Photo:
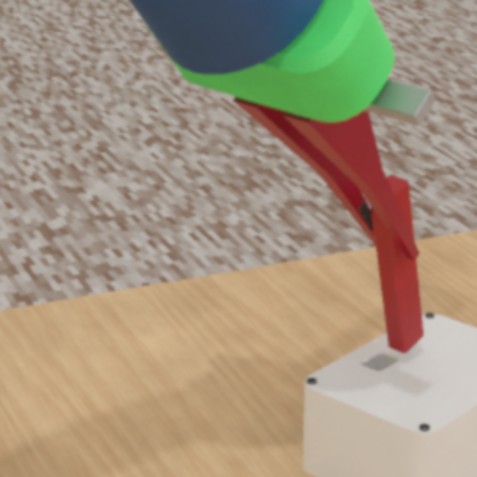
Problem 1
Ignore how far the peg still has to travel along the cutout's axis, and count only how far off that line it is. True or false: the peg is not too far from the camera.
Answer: False
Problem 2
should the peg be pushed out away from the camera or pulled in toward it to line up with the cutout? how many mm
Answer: pulled in toward the camera, 4.2 mm
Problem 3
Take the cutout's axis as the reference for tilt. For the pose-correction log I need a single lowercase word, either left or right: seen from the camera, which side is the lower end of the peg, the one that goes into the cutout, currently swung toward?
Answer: right
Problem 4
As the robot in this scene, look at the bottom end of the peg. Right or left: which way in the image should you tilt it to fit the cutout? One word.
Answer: left
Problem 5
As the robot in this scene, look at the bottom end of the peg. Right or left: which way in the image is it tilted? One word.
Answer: right
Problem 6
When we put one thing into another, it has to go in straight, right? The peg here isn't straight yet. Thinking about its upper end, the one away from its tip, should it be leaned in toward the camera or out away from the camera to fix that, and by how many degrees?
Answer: Out away from the camera, 15 degrees.
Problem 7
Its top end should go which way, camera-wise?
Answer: Away from the camera.
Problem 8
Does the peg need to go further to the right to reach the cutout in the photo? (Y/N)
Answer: N
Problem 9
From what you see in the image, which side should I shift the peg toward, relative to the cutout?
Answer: The left
